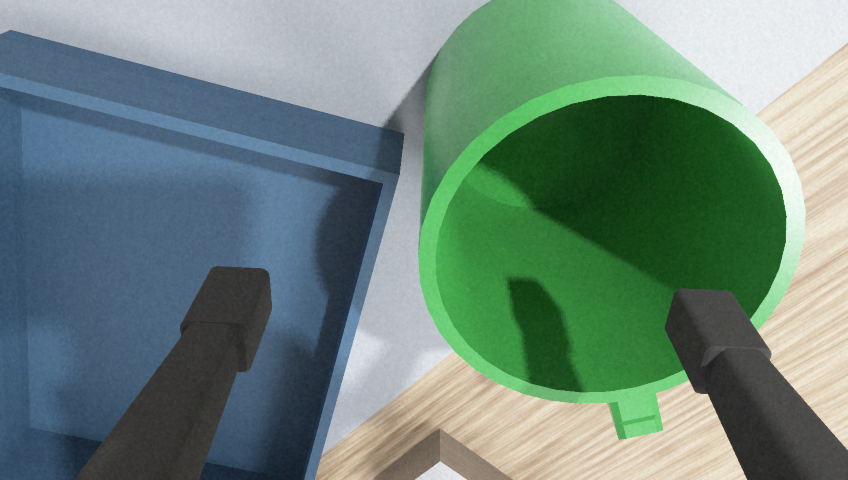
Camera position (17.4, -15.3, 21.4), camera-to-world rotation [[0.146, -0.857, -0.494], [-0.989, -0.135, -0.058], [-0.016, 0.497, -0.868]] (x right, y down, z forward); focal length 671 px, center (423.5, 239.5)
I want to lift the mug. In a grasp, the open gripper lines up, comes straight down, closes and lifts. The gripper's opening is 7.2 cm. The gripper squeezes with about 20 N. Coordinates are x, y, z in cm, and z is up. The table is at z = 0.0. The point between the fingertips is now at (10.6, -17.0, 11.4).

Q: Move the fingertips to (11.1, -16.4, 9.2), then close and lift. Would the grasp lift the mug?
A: Yes.

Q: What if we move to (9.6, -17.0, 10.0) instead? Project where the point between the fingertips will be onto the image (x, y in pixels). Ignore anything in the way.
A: (459, 297)

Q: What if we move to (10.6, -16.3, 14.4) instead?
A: (435, 415)

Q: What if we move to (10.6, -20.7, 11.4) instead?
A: (668, 326)

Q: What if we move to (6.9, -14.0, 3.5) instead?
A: (343, 237)
